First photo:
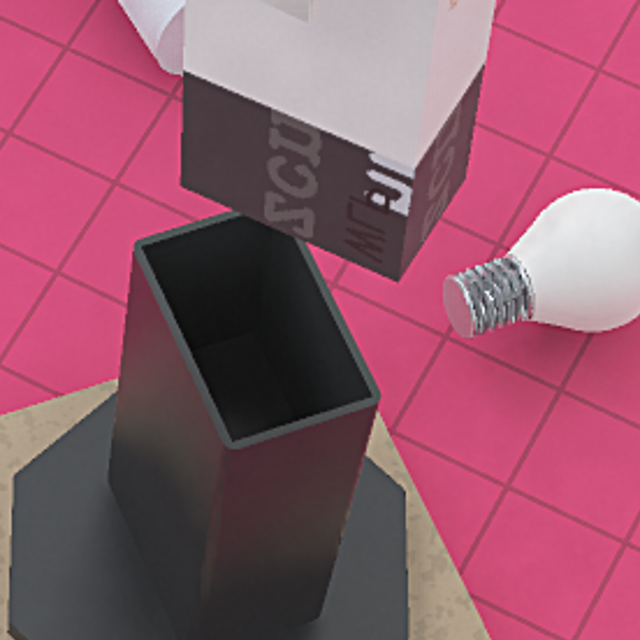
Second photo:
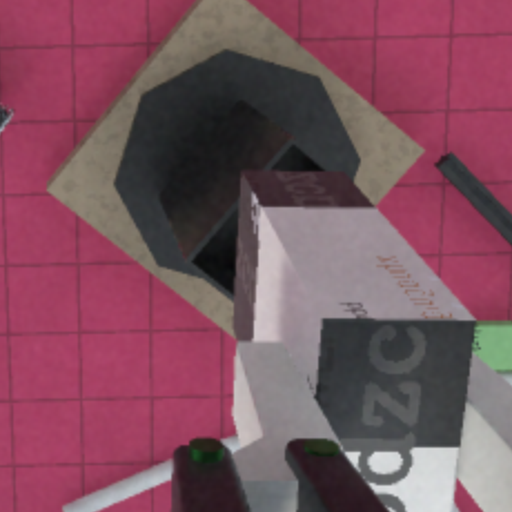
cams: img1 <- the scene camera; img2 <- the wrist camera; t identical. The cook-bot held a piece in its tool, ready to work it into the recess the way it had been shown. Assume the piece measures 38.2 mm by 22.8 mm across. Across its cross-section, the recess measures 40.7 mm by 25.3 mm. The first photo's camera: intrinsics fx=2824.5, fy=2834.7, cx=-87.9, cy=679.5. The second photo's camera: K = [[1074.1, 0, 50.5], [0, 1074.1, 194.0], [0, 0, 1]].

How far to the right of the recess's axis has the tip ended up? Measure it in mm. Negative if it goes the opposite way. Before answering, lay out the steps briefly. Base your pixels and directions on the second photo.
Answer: Tip at [286, 250], recess at [277, 232]
Gap along the axis ≈ 36.3 mm
Pushed straight in, it lands at [257, 214]
Its miss has a component of 20.4 px left
Scale that way ≈ 3.81 px/mm
Offset = 20.4 / 3.81 = 5.4 mm
Answer: -5.4
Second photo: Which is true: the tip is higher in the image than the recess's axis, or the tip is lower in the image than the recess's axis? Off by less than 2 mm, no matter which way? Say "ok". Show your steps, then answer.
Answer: Tip at [286, 250], recess at [277, 232]
Gap along the axis ≈ 36.3 mm
Pushed straight in, it lands at [257, 214]
Its miss has a component of 17.8 px toward the top of the picture
Scale that way ≈ 3.7 px/mm
Offset = 17.8 / 3.7 = 4.8 mm
Answer: higher
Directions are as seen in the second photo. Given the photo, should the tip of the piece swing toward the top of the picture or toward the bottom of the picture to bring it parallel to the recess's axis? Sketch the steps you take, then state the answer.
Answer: Tip at [286, 250]
50 mm back along its center line: [336, 341]
If it were straight, that would be at [342, 321]
The difference has a component of 20.6 px toward the bottom of the picture
At about 5.18 px/mm, that's 20.6 / 5.18 = 4.0 mm
Its back end leans asin(4.0 / 50) = 5° that way, so its tip points toward the top of the picture
Answer: down
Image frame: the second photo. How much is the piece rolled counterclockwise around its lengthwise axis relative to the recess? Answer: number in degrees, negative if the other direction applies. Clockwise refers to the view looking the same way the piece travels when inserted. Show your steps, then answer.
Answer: Across its tip, its midline runs from [238, 250] to [334, 251]
Matched to the recess, that would run from [250, 222] to [321, 279]
So it's rolled about 38° counterclockwise
Answer: +38
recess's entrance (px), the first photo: [255, 320]
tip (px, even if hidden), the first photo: [322, 184]
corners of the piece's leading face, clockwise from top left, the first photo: [250, 91], [461, 181], [396, 281], [184, 187]
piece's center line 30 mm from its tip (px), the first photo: [334, 57]
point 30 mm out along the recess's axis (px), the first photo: [274, 218]
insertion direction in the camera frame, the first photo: [0.01, 0.42, 0.91]
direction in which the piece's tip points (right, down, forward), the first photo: [0.07, 0.47, 0.88]
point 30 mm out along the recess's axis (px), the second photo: [302, 263]
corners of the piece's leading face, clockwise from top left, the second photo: [243, 171], [341, 172], [328, 326], [234, 325]
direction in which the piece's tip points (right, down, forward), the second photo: [0.03, -0.29, 0.96]
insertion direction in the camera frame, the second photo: [0.01, -0.21, 0.98]
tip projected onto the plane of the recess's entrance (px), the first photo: [295, 309]
